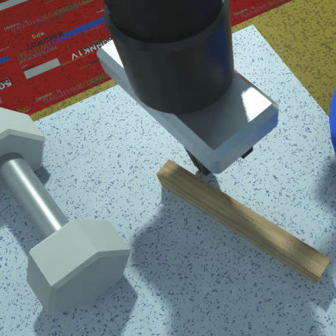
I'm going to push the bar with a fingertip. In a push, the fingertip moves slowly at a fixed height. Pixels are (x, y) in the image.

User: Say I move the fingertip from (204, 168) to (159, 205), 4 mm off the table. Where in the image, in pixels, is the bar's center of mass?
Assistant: (239, 219)

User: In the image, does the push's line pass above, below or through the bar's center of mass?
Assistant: Above it

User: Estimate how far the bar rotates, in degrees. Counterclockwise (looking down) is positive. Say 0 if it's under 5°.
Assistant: 24
